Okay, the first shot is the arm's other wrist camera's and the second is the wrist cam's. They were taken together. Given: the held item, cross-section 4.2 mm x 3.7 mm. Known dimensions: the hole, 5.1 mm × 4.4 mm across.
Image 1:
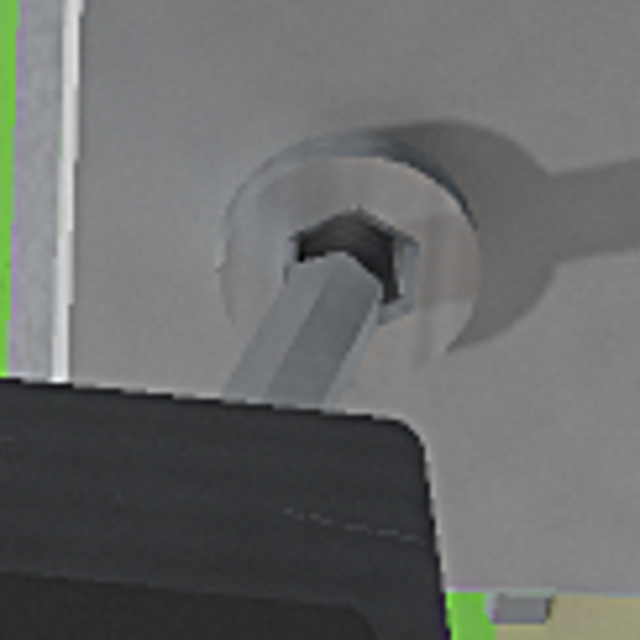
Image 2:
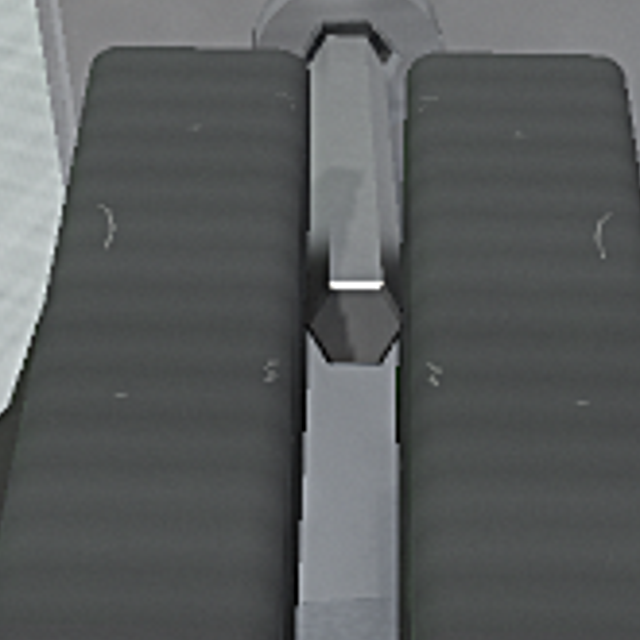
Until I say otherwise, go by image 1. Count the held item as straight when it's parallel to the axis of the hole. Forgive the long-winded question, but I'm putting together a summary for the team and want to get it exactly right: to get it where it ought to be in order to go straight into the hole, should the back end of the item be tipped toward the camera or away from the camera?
Away
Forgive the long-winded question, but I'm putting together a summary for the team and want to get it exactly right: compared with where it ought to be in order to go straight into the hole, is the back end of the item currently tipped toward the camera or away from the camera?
Toward
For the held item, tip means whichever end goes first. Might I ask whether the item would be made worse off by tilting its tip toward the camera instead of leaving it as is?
No
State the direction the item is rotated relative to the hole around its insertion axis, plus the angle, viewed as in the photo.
clockwise, 5°
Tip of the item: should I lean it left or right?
Left.
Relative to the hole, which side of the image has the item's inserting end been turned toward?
Right
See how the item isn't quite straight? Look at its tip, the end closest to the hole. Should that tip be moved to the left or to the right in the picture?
Left
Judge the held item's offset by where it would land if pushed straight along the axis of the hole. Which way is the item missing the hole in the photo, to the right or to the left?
It's missing it to the left.
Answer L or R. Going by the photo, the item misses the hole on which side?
L
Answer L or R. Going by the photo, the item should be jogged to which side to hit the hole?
R
